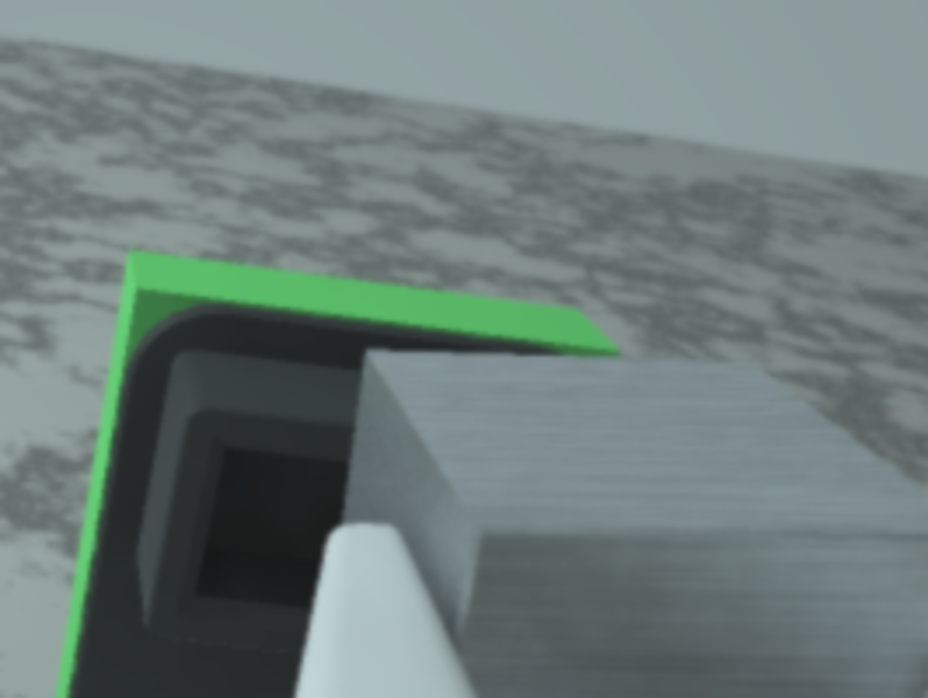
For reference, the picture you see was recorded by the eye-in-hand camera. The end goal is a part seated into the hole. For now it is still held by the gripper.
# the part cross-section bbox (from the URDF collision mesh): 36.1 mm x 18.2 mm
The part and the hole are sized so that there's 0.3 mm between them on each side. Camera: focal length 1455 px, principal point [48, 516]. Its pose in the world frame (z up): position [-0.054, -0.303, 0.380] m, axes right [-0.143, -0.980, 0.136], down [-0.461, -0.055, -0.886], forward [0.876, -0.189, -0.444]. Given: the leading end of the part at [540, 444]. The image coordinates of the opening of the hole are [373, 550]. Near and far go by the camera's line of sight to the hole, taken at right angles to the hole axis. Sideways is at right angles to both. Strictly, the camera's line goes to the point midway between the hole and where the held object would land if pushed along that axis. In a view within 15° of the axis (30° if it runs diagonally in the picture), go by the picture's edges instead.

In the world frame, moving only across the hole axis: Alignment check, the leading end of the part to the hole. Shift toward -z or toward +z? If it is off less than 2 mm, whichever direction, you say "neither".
-z

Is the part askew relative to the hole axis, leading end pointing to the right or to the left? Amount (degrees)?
1° left

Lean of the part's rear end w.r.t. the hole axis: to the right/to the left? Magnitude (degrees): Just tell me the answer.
1° right

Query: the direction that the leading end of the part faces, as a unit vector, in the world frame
[0.99, -0.13, -0.01]

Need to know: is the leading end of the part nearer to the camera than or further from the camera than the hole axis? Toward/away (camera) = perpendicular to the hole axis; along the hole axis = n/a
Nearer

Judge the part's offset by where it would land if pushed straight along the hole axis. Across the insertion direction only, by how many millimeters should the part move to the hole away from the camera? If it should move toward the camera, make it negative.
+11 mm

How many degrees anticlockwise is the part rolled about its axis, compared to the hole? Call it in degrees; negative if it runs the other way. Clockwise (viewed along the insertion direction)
6

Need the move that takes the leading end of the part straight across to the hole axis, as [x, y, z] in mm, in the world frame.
[1.1, 7.7, -21.4]
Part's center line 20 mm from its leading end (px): [616, 539]
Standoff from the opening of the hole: 16 mm
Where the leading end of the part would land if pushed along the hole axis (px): [492, 381]
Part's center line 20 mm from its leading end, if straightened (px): [613, 542]
